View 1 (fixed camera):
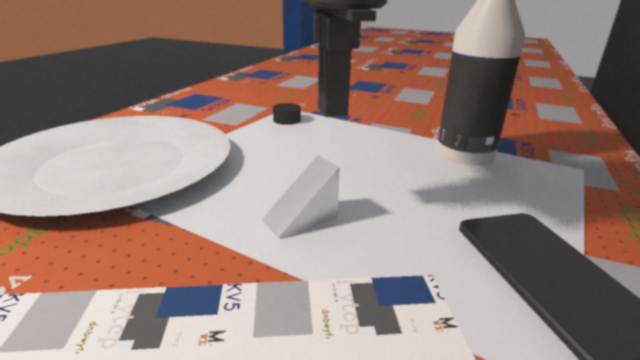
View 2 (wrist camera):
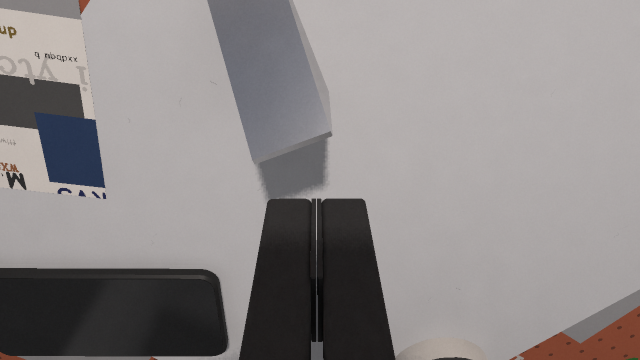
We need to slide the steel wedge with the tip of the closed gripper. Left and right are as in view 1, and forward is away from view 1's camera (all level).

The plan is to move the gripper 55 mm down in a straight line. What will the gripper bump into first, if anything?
The steel wedge
